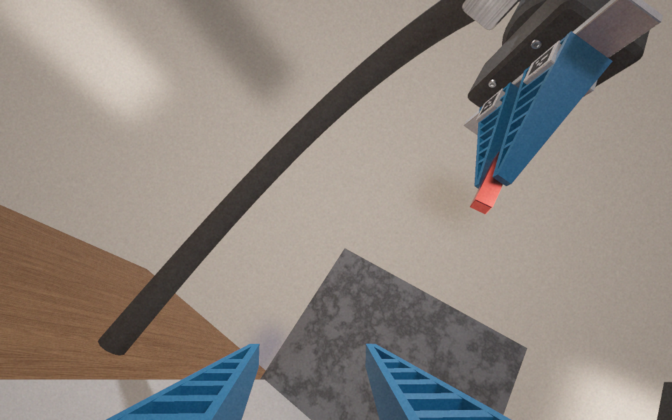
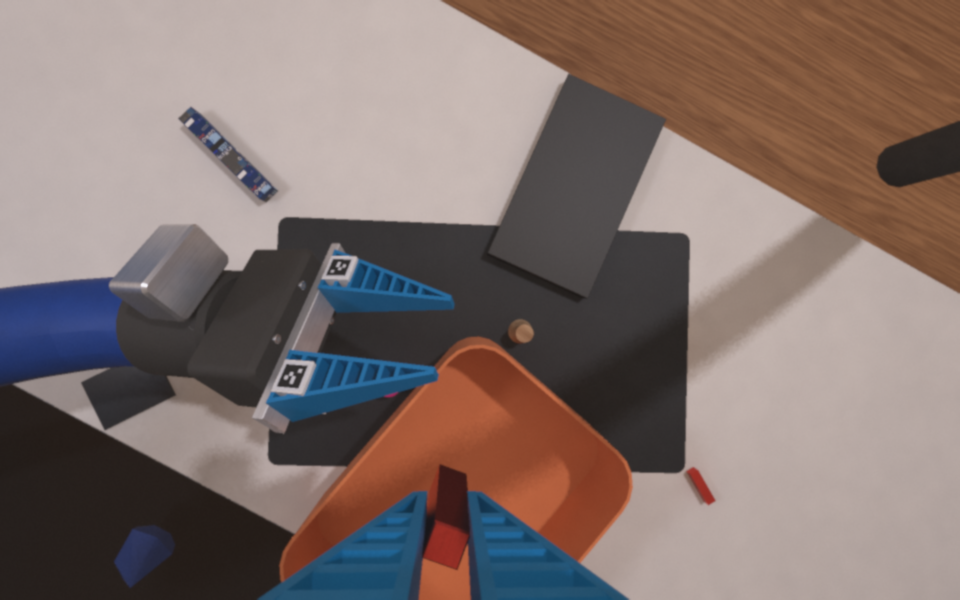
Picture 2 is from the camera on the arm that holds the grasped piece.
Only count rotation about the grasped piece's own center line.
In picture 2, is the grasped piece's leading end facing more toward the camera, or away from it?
away
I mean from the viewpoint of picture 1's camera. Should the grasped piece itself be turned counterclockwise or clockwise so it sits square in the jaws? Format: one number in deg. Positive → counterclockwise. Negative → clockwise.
-19.4
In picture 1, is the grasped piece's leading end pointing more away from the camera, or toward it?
toward
